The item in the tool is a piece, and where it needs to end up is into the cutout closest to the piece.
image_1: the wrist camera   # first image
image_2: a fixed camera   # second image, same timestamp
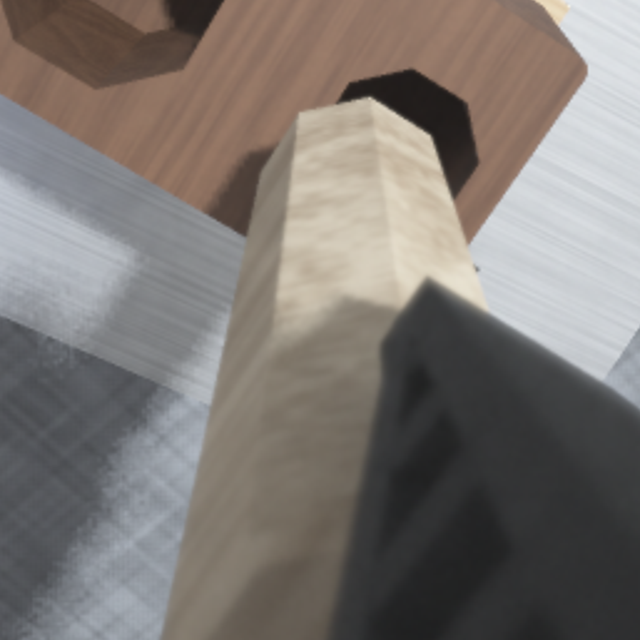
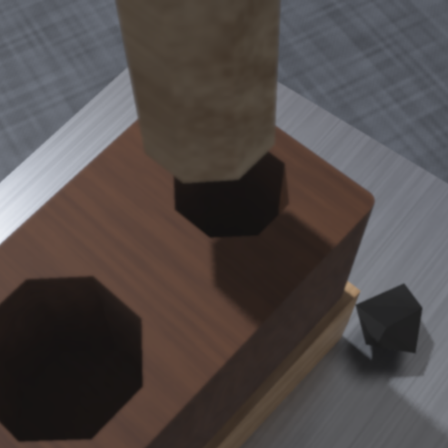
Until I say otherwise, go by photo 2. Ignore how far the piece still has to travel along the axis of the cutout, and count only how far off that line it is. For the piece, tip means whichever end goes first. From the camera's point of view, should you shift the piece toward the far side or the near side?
The far side
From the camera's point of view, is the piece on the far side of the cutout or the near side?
The near side
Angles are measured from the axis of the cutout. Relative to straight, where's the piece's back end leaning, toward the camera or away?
It's leaning away from the camera.
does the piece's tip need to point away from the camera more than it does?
yes
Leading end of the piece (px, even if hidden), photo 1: (353,185)
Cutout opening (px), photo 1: (397,149)
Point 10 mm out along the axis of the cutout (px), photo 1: (398,165)
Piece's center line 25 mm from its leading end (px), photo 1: (355,232)
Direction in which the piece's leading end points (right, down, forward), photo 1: [-0.03, -0.30, 0.95]
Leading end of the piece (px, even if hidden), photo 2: (208,130)
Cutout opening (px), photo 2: (230,186)
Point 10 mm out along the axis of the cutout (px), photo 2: (230,165)
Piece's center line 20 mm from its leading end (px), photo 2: (203,67)
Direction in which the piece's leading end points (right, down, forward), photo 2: [0.12, 0.47, 0.87]
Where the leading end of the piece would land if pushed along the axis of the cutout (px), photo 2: (209,210)
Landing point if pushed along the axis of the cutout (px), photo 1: (355,128)
